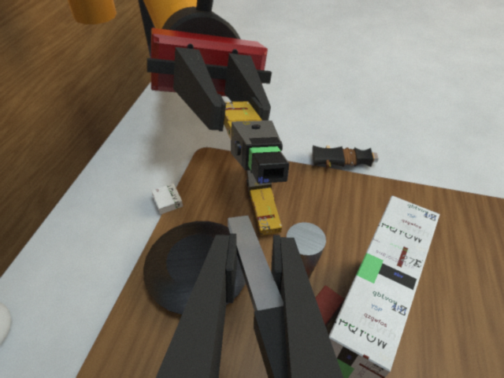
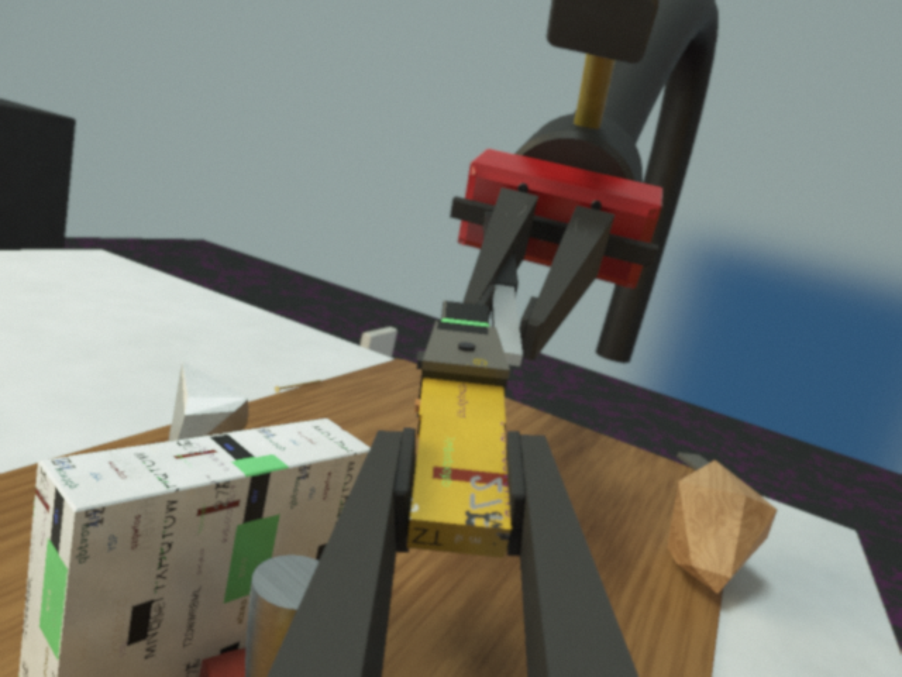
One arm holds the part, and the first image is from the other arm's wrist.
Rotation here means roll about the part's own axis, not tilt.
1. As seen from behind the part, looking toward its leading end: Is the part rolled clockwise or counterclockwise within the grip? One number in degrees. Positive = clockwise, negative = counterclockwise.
6
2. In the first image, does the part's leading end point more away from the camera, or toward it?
Toward
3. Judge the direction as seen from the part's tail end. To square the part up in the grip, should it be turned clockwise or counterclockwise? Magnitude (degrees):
Counterclockwise, 6°
